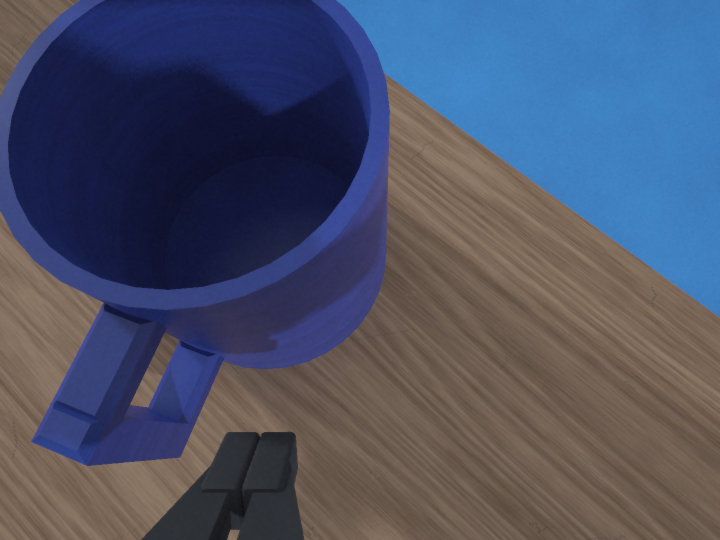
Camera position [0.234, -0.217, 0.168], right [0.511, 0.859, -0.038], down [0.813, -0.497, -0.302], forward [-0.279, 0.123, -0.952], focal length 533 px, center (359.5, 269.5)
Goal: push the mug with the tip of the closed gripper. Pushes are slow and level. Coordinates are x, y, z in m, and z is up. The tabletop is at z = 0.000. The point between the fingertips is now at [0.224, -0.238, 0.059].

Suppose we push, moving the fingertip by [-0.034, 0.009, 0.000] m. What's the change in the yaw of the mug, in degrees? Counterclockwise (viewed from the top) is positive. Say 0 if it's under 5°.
0

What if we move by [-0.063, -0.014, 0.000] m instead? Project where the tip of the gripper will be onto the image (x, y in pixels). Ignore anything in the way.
[76, 228]

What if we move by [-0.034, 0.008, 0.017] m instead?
[193, 260]
